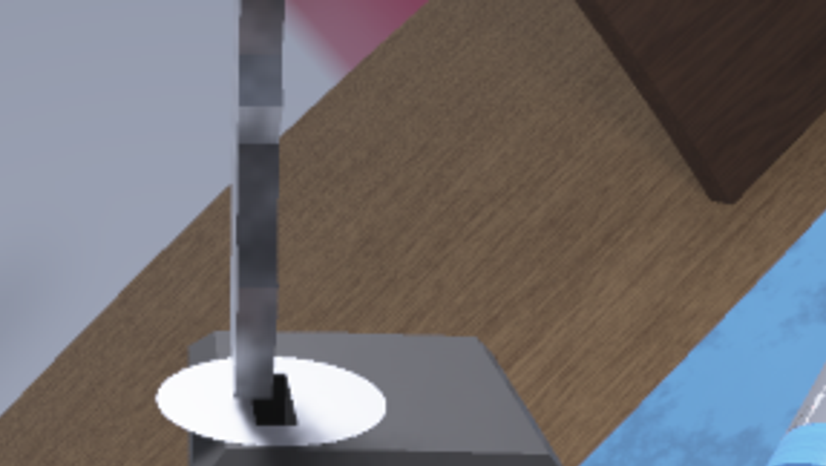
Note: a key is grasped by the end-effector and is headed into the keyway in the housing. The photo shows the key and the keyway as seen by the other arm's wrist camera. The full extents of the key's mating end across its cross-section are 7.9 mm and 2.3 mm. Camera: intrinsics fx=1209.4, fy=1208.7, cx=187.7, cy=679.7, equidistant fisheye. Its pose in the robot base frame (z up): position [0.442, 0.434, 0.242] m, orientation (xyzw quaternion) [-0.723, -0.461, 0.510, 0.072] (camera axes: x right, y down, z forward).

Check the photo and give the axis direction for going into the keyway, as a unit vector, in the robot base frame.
[0.00, -0.67, -0.74]
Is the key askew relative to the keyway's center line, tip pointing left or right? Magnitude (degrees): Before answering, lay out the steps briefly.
Tip at (251, 390)
20 mm back along its center line: (256, 64)
If it were straight, that would be at (258, 61)
The difference has a component of 1.8 px left
At about 18.54 px/mm, that's 1.8 / 18.54 = 0.1 mm
Its rear end leans asin(0.1 / 20) = 0° that way
So: 0 deg
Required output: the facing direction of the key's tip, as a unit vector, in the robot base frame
[-0.05, -0.66, -0.75]
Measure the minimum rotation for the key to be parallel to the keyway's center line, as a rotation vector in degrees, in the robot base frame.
[-1, -2, 2]
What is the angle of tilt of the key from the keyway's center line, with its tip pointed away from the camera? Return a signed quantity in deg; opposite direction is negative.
3
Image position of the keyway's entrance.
(271, 398)
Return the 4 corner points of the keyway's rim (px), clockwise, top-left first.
(247, 373), (286, 373), (298, 426), (255, 425)
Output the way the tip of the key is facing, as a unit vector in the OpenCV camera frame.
[0.01, 0.77, 0.63]
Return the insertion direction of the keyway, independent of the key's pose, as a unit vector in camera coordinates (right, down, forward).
[0.00, 0.80, 0.59]
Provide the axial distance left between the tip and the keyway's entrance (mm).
0.5
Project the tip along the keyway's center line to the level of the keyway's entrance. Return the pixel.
(251, 398)
